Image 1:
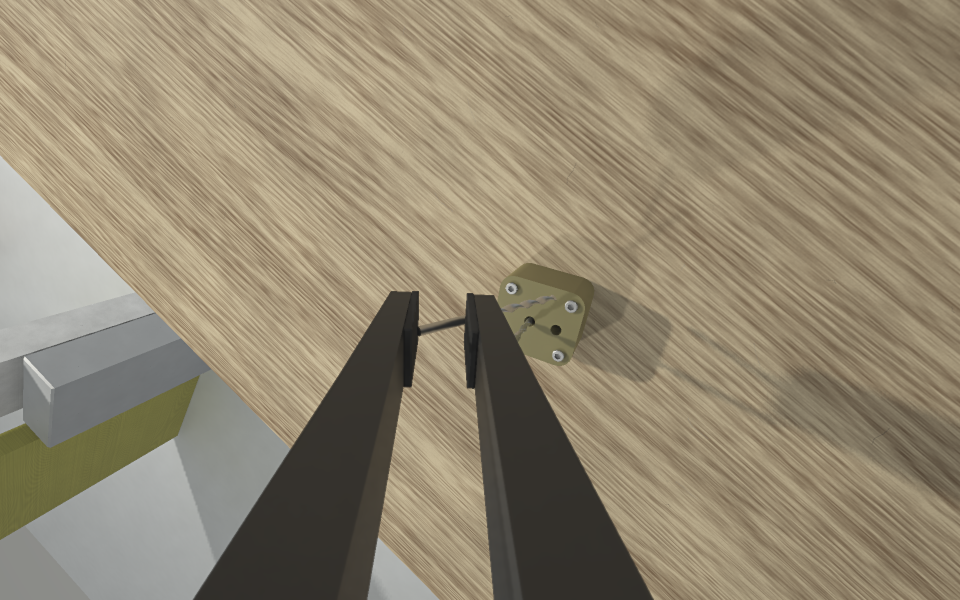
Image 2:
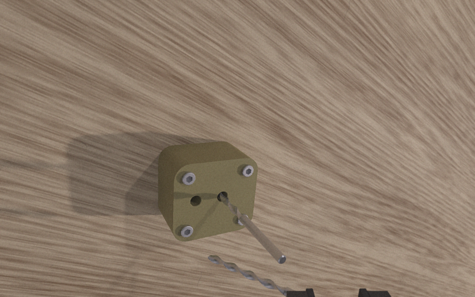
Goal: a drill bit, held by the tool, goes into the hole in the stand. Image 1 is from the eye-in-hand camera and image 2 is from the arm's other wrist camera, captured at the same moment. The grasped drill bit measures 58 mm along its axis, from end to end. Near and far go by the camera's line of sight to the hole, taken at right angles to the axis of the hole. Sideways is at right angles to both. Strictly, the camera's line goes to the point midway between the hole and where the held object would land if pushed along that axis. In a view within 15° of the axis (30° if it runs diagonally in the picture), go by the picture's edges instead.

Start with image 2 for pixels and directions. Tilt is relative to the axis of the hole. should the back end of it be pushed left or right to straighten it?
left
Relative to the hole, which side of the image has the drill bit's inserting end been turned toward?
Left
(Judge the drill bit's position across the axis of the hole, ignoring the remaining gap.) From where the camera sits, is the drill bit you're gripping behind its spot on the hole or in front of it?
Behind
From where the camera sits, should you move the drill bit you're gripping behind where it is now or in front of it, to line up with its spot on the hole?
In front
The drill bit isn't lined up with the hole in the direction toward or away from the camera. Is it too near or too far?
Too far
